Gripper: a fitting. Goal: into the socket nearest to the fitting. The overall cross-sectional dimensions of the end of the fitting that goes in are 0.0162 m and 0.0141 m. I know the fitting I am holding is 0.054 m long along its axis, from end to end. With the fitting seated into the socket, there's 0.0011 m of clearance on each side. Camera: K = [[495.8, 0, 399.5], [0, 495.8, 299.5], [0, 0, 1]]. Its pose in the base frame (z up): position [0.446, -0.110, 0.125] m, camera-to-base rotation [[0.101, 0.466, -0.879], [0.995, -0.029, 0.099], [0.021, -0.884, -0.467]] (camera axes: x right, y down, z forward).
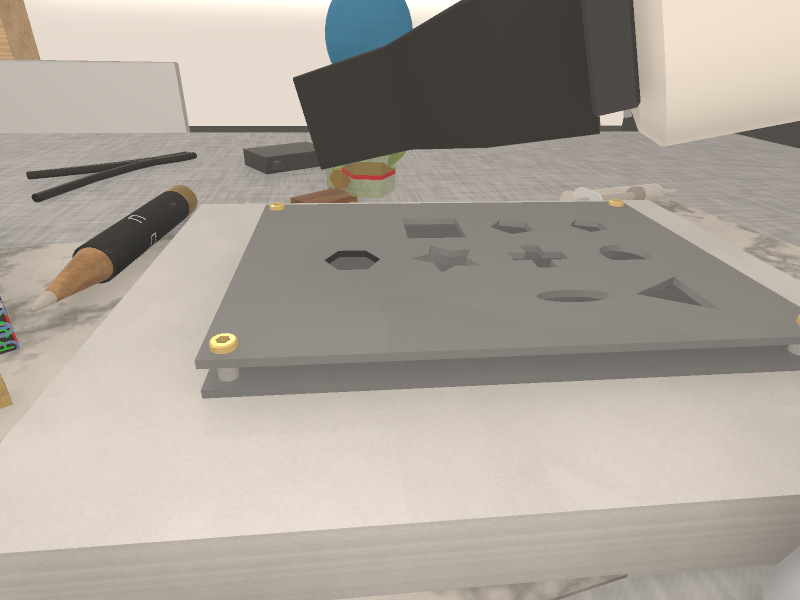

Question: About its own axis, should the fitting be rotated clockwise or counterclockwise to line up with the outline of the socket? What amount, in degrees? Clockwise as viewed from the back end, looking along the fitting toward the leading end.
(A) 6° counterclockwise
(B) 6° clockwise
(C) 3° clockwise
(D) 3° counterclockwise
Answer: A
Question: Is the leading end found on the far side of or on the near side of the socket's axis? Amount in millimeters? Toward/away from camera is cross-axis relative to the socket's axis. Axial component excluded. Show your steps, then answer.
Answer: Leading end at (368, 190), socket at (352, 259)
Gap along the axis ≈ 24.5 mm
Pushed straight in, it lands at (369, 263)
Its miss has a component of 3.6 px to the near side
Scale that way ≈ 1.19 px/mm
Offset = 3.6 / 1.19 = 3.0 mm
Final answer: near side, 3.0 mm
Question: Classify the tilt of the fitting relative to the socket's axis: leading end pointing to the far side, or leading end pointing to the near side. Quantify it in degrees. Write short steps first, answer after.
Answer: If it were straight, the fitting would be seen about 75° from end-on
It's seen about 72° from end-on
Its back end leans 75 - 72 = 3° to the near side, so its leading end points to the far side
Final answer: far side, 3°
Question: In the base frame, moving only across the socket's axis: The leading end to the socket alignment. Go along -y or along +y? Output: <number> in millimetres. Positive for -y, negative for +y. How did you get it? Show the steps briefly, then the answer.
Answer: Move right ≈ -5.6 mm, along [0.02, 1.00, 0.00]
Move to the far side ≈ 3.0 mm, along [-1.00, 0.02, 0.00]
y: -5.6 × 1.0 + 3.0 × 0.02 = -5.5 mm
Final answer: 5.5
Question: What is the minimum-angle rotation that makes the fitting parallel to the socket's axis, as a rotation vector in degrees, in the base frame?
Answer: [1, -3, 0]
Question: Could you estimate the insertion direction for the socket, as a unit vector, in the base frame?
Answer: [0.00, 0.00, -1.00]
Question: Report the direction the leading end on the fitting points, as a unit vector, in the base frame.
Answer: [-0.05, -0.01, -1.00]
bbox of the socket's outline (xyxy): [325, 250, 378, 269]
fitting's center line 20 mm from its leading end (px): (368, 123)
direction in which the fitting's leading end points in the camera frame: [-0.04, 0.86, 0.51]
